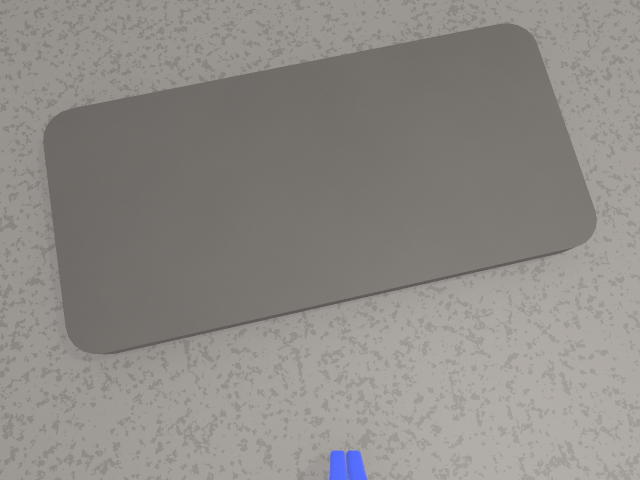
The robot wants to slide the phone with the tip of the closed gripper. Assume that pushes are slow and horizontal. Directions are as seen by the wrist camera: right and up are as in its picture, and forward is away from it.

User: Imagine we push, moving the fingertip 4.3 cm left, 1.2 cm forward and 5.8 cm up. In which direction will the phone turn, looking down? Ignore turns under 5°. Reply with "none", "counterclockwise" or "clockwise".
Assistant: clockwise

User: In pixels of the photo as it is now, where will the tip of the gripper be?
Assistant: (203, 255)

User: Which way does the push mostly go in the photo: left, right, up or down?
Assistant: up
